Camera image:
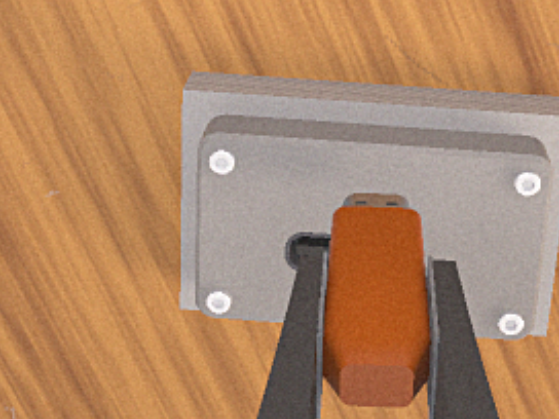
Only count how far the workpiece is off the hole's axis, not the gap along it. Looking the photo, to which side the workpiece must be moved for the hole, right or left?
Left
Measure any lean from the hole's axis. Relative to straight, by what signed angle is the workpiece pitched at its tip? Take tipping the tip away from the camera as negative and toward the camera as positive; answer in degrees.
+3°
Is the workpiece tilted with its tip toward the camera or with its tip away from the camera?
It's tilted 3° with its tip toward the camera.
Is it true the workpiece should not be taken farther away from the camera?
No
